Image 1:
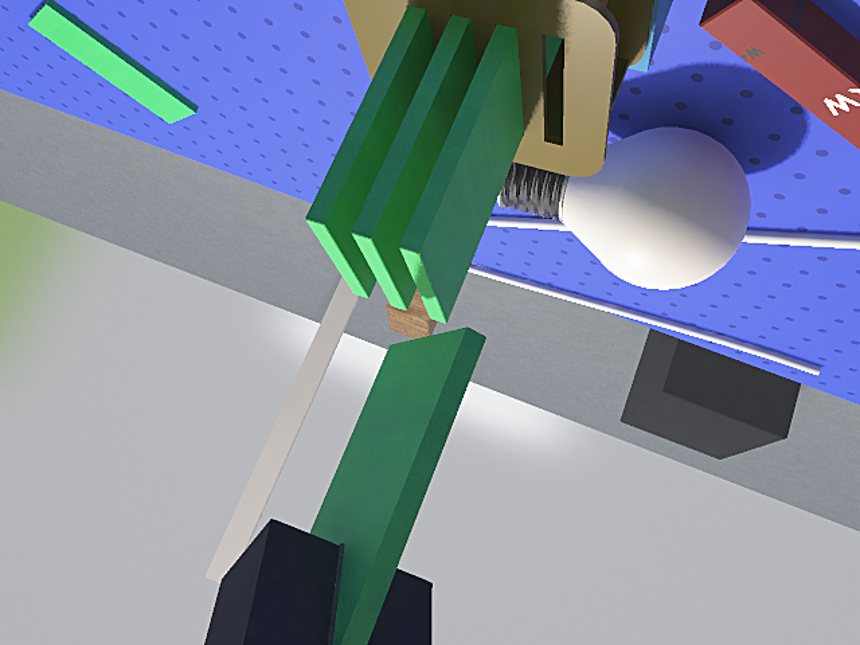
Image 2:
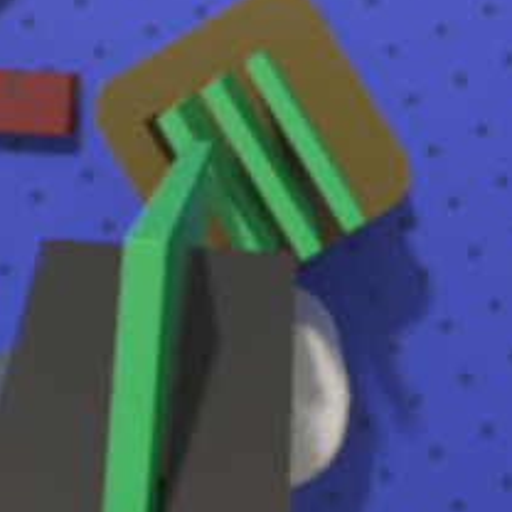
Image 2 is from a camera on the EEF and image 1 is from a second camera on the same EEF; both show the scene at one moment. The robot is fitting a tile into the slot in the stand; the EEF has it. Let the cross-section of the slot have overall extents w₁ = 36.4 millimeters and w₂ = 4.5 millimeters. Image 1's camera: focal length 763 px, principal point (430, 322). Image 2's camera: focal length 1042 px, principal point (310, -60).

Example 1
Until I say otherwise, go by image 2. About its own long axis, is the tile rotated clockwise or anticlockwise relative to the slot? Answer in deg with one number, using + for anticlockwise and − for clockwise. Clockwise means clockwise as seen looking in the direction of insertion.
-35
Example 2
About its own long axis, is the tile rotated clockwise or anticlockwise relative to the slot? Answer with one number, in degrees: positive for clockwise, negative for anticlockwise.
35
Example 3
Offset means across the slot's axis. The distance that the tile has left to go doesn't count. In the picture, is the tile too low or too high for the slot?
It's too low in the picture.
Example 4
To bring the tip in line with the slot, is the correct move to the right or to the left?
left
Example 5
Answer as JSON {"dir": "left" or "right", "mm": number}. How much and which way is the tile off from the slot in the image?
{"dir": "right", "mm": 4}
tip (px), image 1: (433, 340)
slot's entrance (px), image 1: (553, 95)
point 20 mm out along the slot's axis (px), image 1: (521, 174)
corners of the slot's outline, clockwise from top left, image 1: (541, 33), (564, 38), (562, 146), (544, 141)
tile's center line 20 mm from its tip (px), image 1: (392, 440)
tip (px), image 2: (192, 246)
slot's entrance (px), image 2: (191, 184)
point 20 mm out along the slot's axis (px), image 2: (184, 199)
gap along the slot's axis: 0.060 m
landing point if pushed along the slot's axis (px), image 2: (210, 190)
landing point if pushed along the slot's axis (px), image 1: (539, 81)
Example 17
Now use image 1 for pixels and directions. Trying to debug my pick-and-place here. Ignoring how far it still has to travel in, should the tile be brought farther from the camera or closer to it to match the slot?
Farther
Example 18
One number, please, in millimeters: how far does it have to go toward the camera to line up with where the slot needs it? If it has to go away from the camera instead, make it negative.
-3 mm
